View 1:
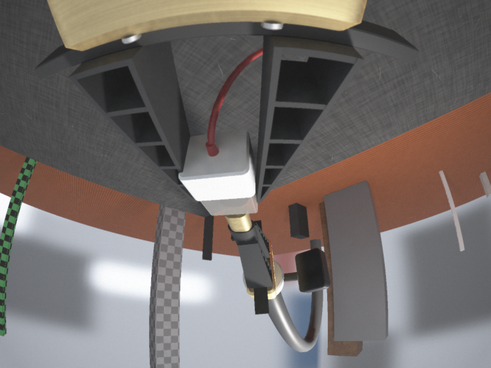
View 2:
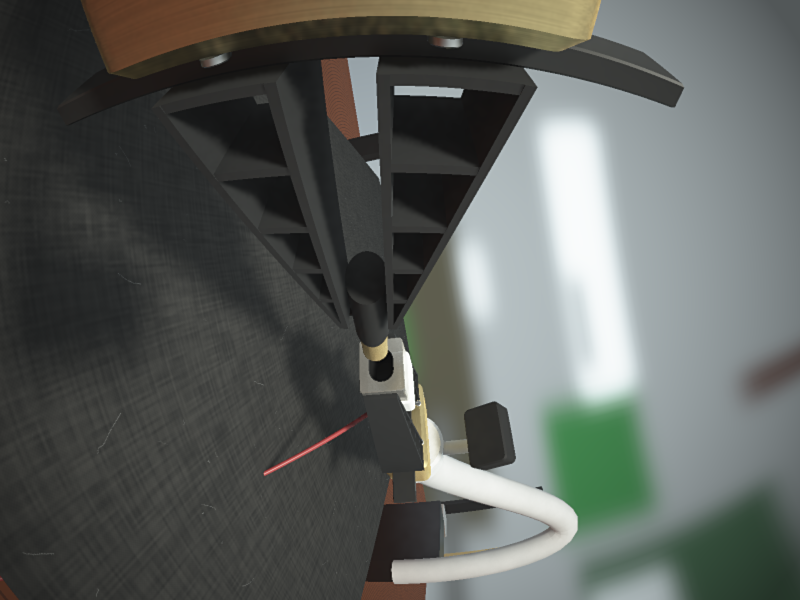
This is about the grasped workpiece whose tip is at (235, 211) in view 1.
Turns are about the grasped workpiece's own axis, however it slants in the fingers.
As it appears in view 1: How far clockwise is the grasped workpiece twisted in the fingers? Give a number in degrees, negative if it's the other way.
4
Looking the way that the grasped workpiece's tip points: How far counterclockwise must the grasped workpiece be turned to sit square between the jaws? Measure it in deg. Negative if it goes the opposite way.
-4
